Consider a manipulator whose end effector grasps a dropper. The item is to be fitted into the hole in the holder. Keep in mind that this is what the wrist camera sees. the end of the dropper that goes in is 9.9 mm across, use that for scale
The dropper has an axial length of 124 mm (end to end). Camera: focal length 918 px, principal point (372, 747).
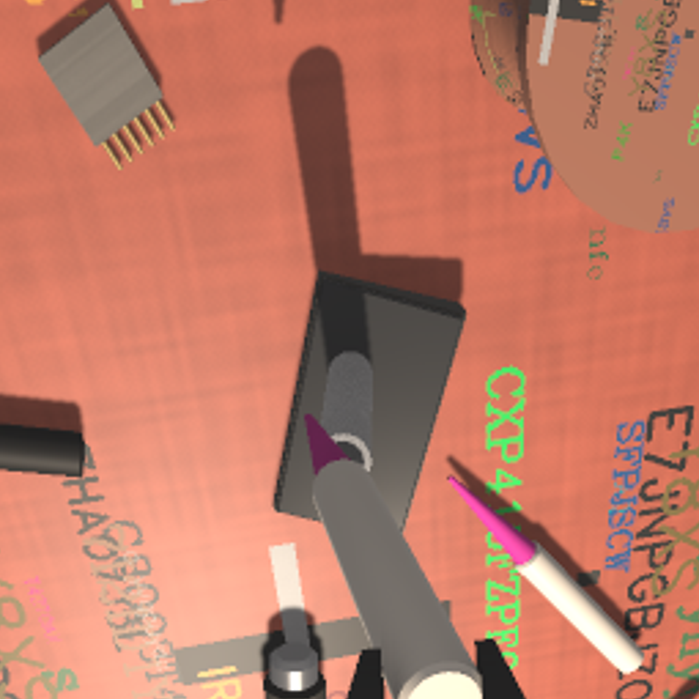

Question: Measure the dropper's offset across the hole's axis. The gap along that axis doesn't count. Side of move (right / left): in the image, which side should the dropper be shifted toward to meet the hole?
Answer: Right
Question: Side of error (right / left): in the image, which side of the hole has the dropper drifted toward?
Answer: Left
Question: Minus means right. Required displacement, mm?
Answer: -9.8 mm
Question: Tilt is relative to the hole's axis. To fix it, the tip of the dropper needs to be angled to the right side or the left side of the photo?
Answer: It needs to be angled to the right side.
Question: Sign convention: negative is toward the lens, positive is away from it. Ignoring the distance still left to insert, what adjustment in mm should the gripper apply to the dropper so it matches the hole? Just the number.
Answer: 10.1
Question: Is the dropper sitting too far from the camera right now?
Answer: No
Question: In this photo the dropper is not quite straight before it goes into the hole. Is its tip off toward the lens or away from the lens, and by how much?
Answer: Away from the lens, 3°
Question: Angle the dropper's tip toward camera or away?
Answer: toward
